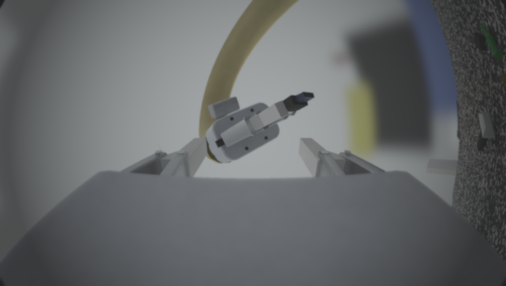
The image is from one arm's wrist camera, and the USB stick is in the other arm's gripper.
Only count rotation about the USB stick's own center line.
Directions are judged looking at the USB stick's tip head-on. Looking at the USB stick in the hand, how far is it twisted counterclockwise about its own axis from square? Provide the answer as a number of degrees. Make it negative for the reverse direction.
-20

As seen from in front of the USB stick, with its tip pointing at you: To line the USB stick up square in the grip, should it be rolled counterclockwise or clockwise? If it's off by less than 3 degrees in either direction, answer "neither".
counterclockwise

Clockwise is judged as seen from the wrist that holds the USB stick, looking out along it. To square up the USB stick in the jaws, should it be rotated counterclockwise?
no

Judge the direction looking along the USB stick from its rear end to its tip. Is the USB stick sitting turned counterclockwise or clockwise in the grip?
counterclockwise
